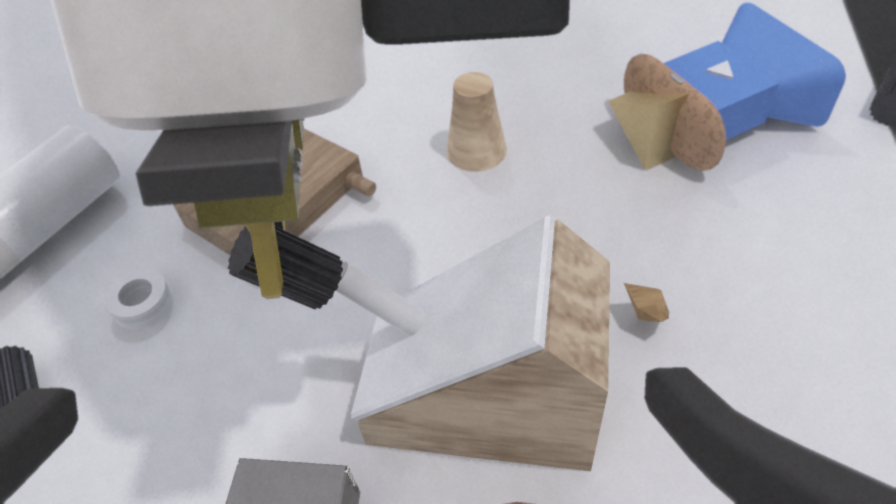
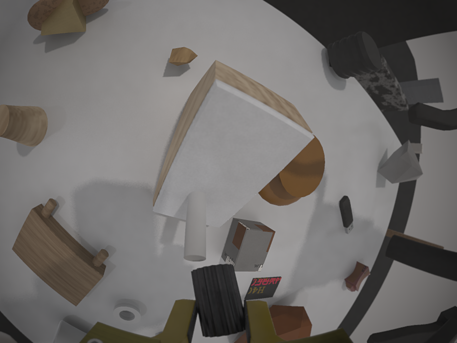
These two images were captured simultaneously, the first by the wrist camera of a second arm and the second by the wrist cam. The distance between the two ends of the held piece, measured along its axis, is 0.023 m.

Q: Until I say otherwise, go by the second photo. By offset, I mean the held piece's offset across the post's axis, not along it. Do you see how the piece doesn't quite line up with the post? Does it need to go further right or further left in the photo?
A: It needs to go further left.
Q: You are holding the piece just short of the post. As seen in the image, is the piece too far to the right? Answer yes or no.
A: Yes
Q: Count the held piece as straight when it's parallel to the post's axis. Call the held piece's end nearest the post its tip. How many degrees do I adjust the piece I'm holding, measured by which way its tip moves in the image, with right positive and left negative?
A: 9°
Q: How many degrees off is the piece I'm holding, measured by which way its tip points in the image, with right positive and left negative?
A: -9°
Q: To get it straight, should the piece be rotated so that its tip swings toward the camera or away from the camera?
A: Away from the camera
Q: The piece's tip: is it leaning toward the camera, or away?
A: toward
